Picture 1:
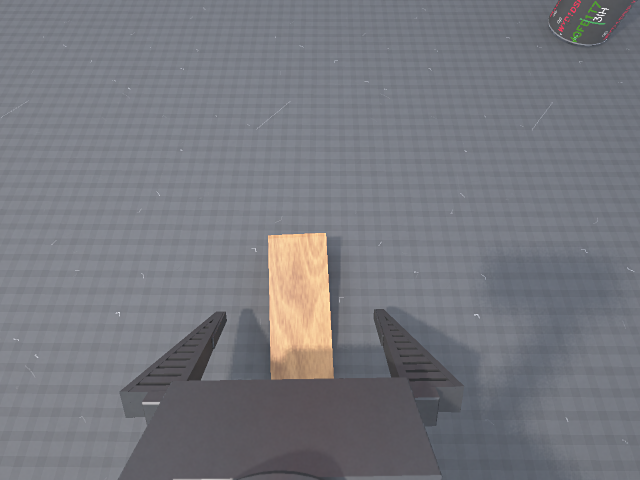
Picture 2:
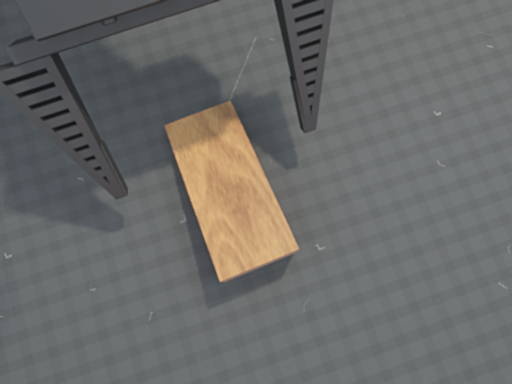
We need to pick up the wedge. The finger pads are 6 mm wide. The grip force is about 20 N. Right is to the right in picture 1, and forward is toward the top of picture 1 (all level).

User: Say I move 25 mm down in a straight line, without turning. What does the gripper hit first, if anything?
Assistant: The table
